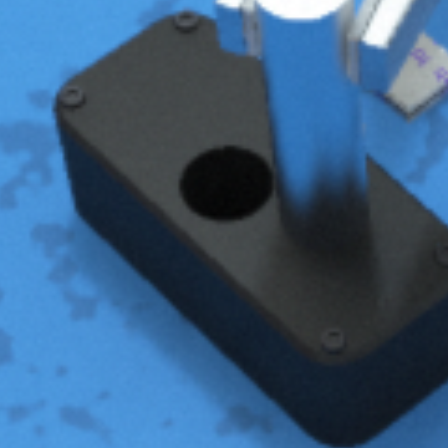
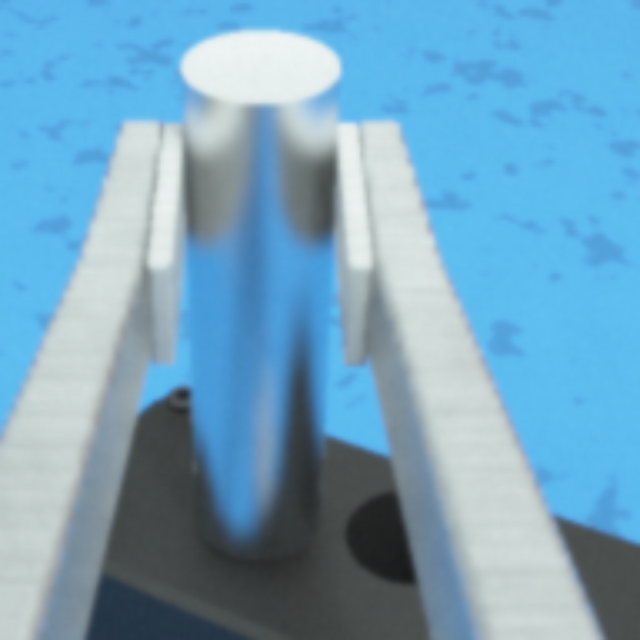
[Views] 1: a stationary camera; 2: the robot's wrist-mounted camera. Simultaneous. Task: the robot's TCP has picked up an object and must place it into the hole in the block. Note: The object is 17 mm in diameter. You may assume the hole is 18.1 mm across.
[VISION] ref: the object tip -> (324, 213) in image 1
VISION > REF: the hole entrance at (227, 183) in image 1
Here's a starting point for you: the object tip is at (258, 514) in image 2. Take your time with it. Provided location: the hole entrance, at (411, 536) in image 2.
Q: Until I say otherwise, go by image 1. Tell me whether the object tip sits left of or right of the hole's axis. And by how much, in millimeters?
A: Right, 17.6 mm

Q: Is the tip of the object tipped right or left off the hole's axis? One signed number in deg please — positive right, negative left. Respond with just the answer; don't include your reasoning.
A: 0.0

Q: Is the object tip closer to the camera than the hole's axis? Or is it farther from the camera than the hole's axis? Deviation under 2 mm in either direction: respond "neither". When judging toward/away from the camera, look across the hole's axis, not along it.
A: Closer

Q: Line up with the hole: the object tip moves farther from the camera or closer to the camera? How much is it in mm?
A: Farther, 11.2 mm
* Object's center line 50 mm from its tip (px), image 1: (308, 45)
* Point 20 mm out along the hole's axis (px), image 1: (217, 119)
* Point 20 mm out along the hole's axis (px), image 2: (423, 427)
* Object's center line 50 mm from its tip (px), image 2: (260, 202)
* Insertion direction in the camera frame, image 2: [0.00, 0.83, 0.56]
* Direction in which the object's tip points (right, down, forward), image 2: [0.00, 0.83, 0.56]
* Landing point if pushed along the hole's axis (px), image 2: (258, 525)
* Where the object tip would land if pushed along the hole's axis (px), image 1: (325, 220)
